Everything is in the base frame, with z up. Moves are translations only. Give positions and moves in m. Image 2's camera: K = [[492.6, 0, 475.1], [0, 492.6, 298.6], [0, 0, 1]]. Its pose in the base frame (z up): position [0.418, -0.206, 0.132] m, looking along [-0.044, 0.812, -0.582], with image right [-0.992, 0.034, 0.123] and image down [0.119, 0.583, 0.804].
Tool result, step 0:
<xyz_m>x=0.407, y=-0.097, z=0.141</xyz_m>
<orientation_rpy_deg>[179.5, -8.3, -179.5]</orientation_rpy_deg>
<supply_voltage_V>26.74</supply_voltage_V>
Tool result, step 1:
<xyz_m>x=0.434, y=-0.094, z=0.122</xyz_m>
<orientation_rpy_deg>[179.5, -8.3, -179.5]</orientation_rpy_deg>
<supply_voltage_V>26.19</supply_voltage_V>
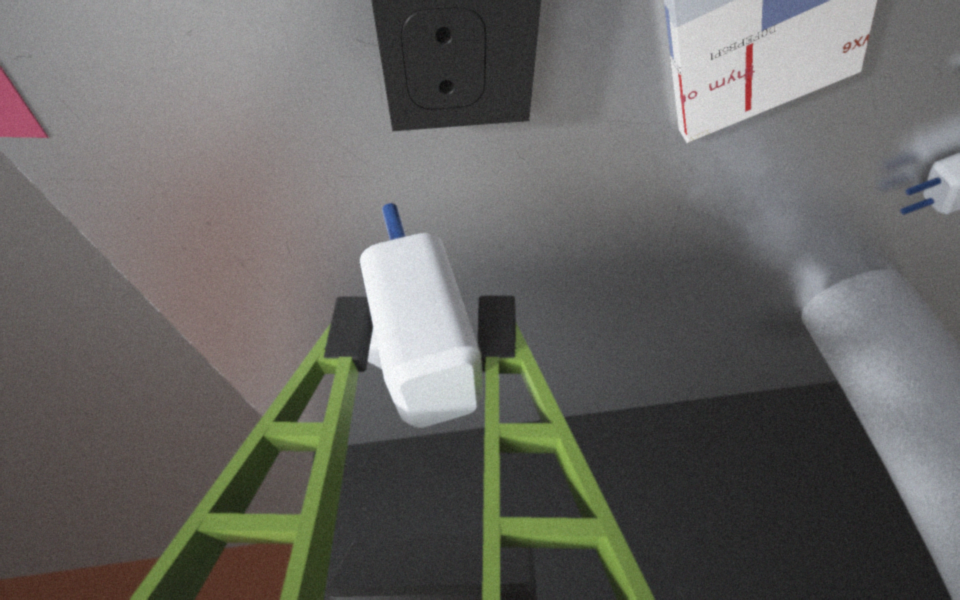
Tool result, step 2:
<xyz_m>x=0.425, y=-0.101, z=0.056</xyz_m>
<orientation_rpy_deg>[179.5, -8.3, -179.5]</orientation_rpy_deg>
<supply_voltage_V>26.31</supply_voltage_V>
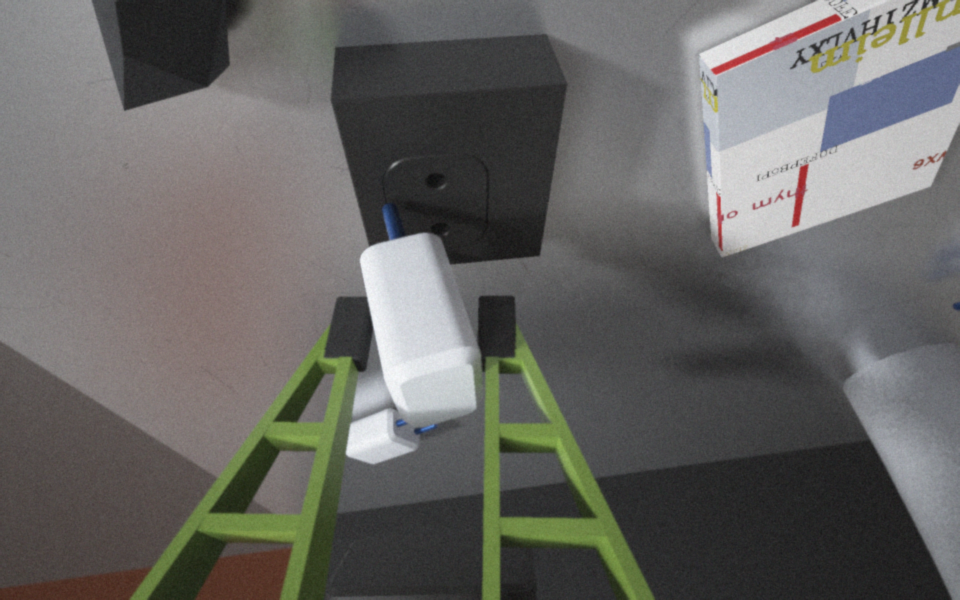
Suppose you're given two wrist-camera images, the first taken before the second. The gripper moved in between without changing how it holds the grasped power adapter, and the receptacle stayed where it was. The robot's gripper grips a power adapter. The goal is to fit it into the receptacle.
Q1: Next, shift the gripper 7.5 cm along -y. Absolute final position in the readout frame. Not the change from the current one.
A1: x=0.425, y=-0.176, z=0.056

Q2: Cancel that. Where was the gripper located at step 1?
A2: x=0.434, y=-0.094, z=0.122
